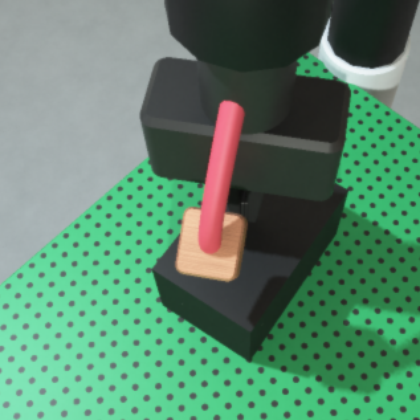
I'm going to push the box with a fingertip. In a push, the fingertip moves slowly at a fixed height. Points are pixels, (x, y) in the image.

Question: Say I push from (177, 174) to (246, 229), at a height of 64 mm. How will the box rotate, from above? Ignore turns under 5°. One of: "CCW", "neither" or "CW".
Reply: neither
